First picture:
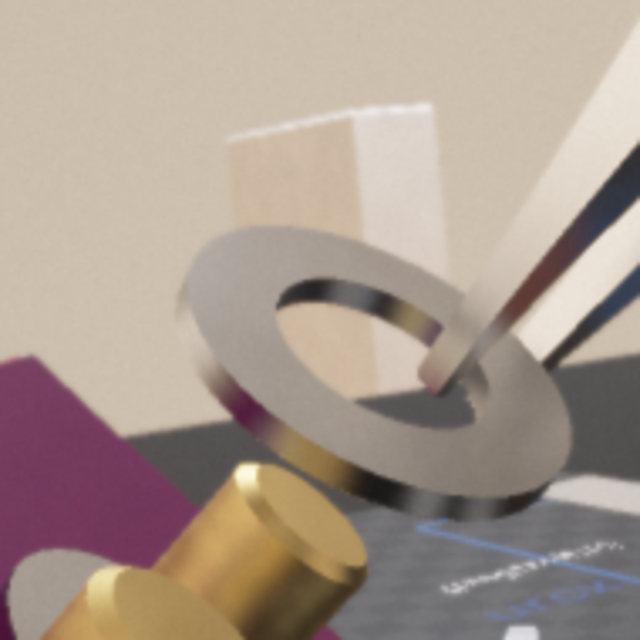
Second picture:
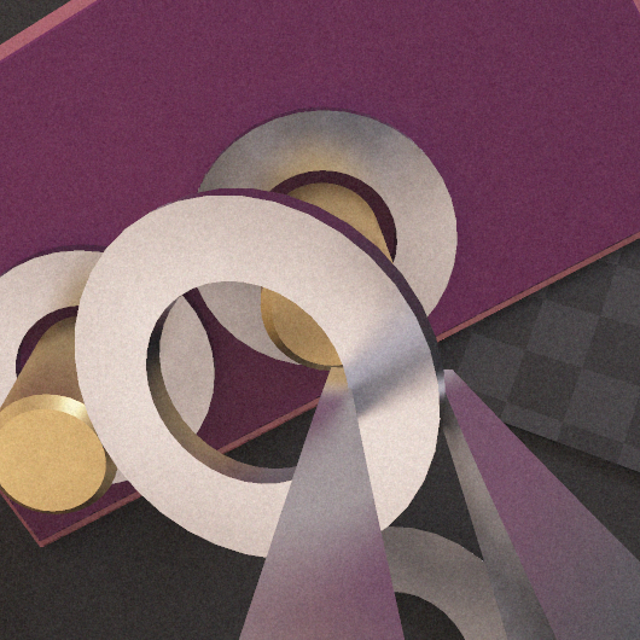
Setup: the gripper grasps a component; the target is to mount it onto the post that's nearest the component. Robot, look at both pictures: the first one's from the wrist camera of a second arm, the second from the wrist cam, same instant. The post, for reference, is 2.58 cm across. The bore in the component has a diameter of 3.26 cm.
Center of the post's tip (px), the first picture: [311, 514]
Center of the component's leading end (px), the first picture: [371, 375]
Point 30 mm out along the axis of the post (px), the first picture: [442, 369]
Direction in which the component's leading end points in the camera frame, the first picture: [-0.43, 0.76, 0.48]
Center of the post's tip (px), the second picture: [332, 309]
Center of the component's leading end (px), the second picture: [254, 372]
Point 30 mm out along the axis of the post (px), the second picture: [345, 387]
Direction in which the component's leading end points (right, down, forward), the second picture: [0.38, -0.25, 0.89]
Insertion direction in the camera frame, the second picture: [0.03, -0.27, 0.96]
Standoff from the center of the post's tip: 24.8 mm
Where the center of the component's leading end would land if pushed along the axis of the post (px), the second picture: [256, 310]
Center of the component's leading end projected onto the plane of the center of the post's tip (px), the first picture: [259, 502]
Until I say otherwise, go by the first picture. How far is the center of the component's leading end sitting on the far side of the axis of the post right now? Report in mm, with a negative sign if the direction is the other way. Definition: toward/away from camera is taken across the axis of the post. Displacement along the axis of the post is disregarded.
-11.5
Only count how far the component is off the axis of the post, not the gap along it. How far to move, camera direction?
11.5 mm away from the camera.
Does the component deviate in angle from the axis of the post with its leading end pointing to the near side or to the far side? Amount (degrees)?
Far side, 17°
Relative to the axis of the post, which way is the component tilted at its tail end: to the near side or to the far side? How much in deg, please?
Near side, 17°
